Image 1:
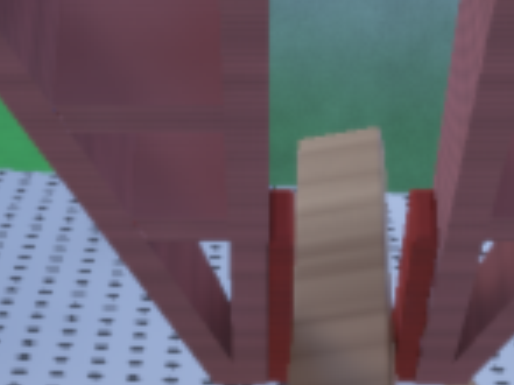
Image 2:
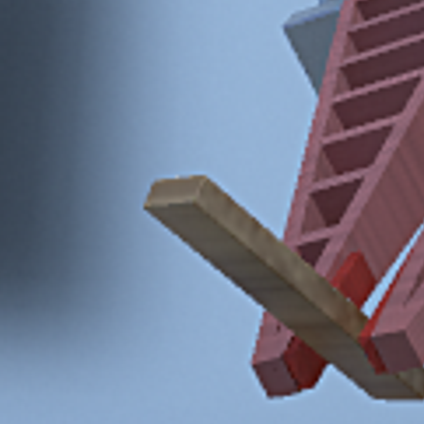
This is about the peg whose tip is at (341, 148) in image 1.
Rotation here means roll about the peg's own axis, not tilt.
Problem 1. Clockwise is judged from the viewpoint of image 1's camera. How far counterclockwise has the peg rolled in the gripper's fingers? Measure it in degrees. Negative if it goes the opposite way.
+12

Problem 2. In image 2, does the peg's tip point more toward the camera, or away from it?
Toward

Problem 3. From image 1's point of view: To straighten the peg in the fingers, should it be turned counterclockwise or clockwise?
Clockwise

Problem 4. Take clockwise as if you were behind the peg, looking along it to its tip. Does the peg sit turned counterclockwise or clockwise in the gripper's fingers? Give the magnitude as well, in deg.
Counterclockwise, 12°
